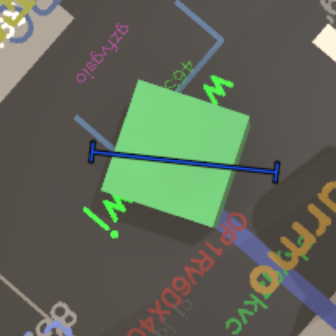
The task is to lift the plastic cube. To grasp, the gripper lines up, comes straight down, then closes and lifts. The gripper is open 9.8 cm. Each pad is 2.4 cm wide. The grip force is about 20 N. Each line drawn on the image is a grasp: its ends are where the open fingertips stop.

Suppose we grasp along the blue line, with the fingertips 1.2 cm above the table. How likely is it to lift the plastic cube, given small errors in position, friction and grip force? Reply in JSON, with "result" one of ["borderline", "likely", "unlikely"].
{"result": "likely"}
